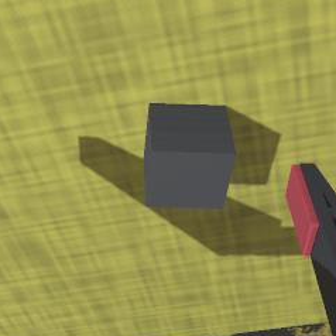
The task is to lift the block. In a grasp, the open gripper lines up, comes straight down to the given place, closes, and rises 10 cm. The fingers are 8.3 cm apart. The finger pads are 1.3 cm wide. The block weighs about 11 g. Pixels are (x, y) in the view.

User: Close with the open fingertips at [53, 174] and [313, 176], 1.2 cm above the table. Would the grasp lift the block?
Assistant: Yes.
